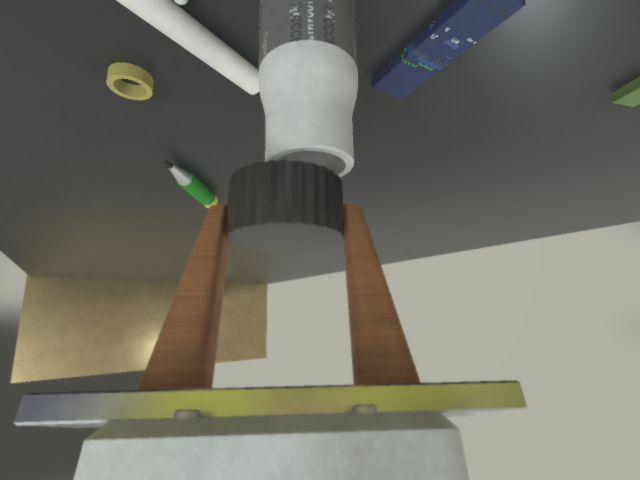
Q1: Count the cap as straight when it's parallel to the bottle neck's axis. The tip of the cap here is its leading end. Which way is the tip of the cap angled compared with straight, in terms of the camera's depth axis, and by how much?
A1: Away from the camera, 2.6°

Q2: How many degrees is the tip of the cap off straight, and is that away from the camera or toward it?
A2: 2.6°, away from the camera

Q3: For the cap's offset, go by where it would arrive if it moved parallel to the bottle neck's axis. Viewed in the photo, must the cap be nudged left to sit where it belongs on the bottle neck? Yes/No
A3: No

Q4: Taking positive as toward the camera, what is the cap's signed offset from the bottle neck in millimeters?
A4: +5.3 mm

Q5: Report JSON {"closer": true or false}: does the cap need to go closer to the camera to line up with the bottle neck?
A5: {"closer": false}
